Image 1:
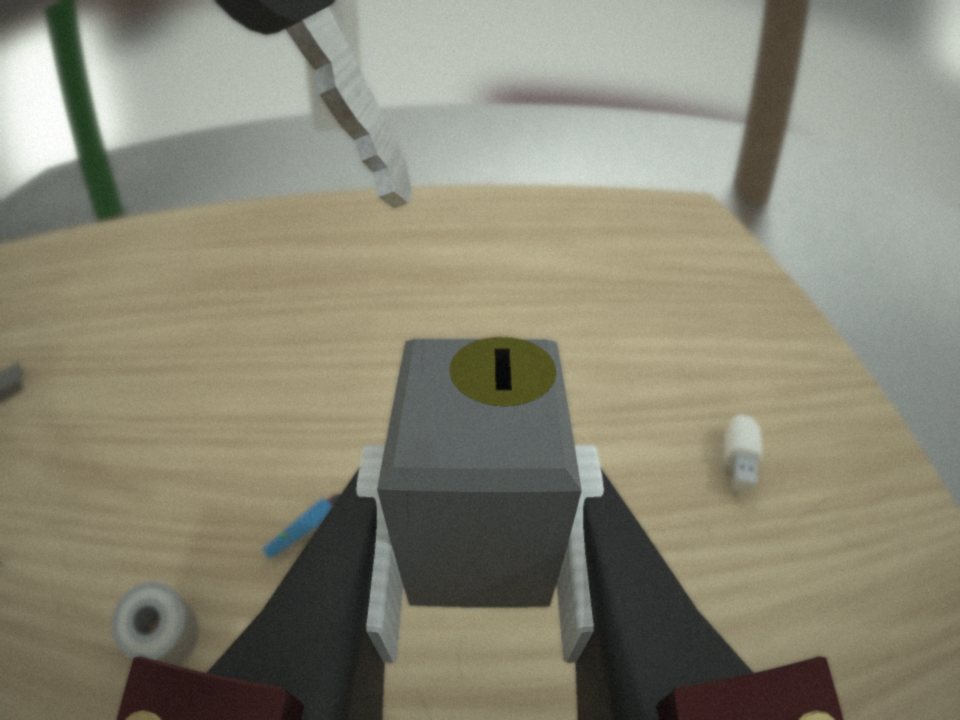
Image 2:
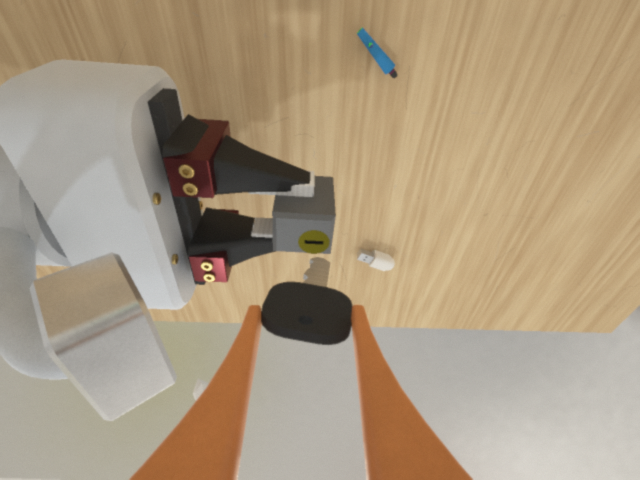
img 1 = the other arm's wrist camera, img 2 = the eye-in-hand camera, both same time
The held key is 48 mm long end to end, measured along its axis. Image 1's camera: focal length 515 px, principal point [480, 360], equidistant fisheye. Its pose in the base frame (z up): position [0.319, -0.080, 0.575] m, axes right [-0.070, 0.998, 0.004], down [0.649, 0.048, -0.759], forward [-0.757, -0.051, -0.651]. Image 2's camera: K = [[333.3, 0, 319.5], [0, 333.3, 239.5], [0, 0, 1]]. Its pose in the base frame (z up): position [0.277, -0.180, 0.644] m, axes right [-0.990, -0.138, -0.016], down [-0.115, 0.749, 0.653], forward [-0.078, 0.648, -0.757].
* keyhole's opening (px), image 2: [313, 242]

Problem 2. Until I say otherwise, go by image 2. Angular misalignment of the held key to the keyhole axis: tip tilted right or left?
right

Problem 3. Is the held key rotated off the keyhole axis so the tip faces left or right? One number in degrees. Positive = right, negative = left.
+6
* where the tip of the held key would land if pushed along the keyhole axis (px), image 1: [417, 360]
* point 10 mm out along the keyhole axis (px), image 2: [313, 257]
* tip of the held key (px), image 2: [319, 259]
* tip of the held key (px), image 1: [403, 200]

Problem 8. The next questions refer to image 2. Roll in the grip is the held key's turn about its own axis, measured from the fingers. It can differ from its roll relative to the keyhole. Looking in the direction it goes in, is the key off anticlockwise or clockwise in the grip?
clockwise
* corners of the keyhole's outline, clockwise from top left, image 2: [304, 240], [323, 241], [323, 244], [304, 243]

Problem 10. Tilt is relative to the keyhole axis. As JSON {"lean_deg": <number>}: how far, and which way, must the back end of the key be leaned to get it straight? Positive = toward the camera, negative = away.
{"lean_deg": -21}

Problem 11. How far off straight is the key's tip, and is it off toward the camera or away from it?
21°, away from the camera
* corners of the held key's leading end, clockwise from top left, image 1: [397, 197], [412, 192], [409, 203], [393, 208]
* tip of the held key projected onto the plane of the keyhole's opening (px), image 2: [319, 222]
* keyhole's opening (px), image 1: [502, 368]

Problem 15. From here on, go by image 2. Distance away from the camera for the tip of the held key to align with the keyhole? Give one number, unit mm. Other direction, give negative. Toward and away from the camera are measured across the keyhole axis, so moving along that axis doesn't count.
+12

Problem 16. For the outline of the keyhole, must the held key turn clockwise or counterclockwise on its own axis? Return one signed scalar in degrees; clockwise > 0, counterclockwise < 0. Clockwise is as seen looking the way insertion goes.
-3

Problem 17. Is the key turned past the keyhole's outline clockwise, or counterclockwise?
clockwise
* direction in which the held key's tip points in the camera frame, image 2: [0.09, -0.34, 0.94]

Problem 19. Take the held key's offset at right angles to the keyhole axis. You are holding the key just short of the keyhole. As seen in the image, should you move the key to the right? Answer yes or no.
No

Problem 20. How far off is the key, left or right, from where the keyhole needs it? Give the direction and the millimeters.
2 mm right
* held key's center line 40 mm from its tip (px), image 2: [306, 319]
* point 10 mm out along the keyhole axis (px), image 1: [505, 306]
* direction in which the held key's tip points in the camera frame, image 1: [0.34, 0.65, 0.68]
